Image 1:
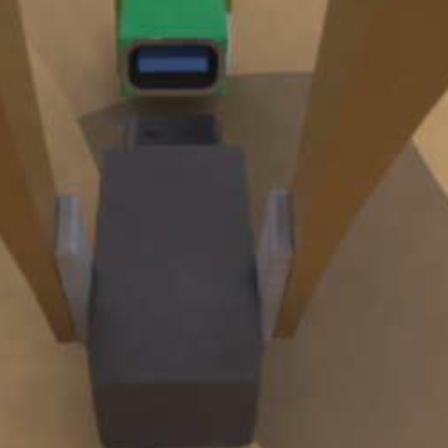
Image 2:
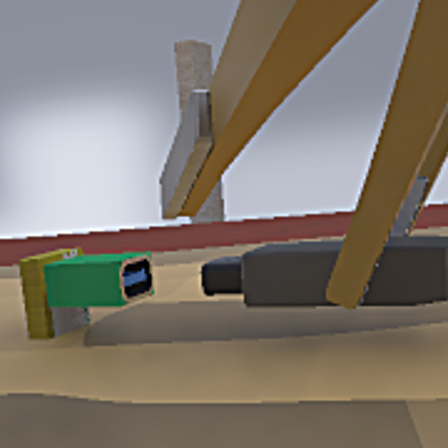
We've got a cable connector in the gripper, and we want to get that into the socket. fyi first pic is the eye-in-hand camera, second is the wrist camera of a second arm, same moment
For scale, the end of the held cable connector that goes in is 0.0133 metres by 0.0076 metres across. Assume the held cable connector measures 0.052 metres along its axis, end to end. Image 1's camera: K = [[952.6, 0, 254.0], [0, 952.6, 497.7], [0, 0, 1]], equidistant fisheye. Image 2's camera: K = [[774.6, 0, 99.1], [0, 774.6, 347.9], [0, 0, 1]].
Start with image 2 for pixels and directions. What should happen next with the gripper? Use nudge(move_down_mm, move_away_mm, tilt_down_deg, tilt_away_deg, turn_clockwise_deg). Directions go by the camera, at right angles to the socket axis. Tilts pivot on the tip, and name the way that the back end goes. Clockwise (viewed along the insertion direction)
nudge(0.0, 0.0, 0, 0, 0)
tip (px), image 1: [173, 136]
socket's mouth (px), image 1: [173, 67]
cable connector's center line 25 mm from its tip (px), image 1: [174, 248]
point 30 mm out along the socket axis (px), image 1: [173, 174]
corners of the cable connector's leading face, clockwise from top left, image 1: [124, 114], [221, 113], [220, 158], [126, 159]
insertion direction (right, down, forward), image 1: [-0.07, -0.82, 0.57]
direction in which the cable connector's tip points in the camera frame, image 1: [-0.07, -0.82, 0.57]
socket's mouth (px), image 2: [137, 278]
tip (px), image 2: [213, 276]
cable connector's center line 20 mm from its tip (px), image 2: [296, 273]
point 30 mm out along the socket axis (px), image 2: [251, 274]
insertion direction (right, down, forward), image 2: [-0.84, -0.02, 0.54]
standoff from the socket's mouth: 20.5 mm
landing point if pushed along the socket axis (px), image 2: [137, 278]
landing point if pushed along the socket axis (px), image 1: [173, 67]
